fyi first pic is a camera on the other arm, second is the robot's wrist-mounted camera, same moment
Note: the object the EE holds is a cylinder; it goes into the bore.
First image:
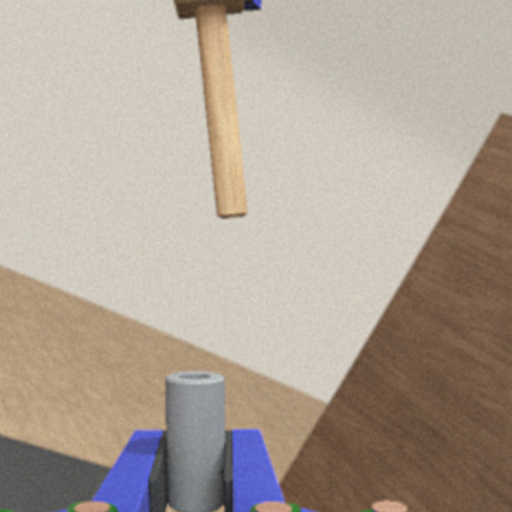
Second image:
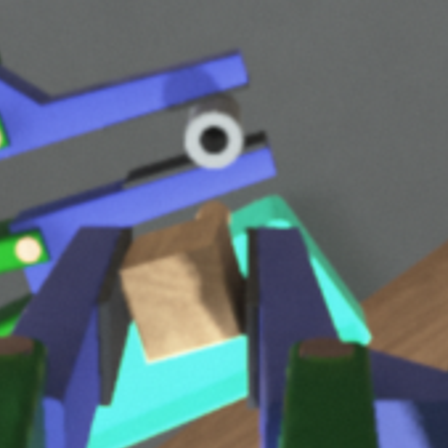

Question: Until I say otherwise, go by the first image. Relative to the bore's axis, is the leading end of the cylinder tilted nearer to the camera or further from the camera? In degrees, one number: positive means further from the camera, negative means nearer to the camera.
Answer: 1

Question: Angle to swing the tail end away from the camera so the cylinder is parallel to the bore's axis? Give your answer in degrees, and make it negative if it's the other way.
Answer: 1

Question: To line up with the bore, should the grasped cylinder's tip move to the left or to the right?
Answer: Left
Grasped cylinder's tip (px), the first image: [232, 218]
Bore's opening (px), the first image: [194, 376]
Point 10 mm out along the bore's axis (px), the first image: [194, 319]
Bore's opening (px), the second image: [214, 140]
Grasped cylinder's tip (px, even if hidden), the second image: [214, 216]
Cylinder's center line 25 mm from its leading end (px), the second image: [202, 247]
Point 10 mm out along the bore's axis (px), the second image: [212, 151]
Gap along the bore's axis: 27.6 mm
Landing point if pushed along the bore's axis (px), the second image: [217, 177]
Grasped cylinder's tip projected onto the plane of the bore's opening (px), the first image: [232, 377]

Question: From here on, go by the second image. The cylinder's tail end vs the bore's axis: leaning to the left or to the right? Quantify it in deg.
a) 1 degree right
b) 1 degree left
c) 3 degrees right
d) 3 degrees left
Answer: d

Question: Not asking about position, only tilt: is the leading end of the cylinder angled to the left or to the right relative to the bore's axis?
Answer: Right

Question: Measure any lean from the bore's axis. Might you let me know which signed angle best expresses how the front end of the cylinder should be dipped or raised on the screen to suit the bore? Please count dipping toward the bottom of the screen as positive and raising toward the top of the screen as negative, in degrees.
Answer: -5°

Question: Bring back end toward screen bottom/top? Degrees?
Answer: Toward screen bottom, 5°

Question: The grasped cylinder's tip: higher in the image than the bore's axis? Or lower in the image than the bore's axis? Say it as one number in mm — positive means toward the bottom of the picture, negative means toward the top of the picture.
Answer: 6.7

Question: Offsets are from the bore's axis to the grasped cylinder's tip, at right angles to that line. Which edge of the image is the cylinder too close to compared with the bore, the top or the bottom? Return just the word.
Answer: bottom
